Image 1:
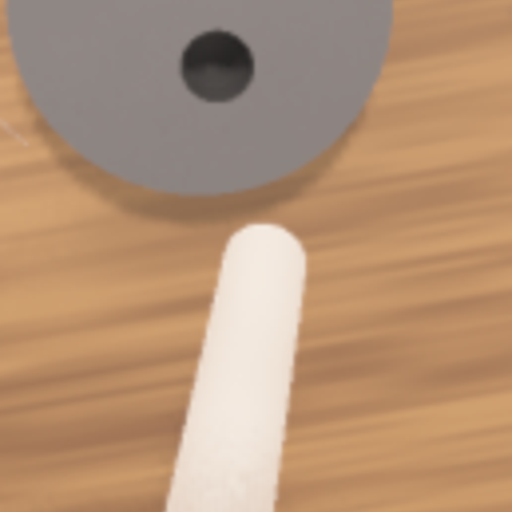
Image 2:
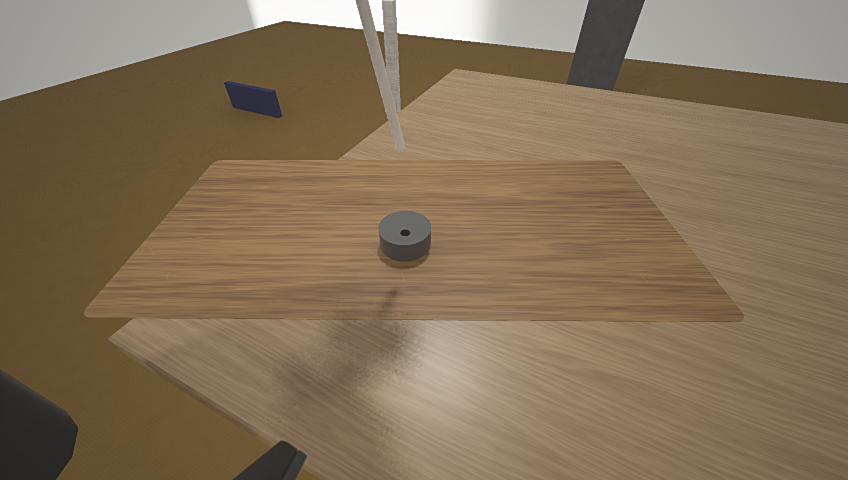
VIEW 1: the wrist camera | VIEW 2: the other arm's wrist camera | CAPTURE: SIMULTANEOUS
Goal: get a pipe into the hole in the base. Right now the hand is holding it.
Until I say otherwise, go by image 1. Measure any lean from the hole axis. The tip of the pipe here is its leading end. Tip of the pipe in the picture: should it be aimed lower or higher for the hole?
lower

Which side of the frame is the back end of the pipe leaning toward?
Left

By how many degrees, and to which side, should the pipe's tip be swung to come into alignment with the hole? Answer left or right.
9 degrees, left

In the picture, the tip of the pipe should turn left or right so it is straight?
left
